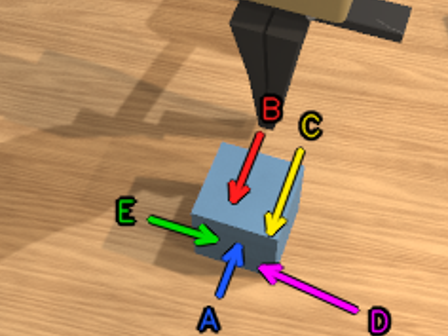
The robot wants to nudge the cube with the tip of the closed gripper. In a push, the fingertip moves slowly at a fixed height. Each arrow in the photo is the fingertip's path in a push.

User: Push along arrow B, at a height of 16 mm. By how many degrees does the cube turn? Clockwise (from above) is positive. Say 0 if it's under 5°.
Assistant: -13
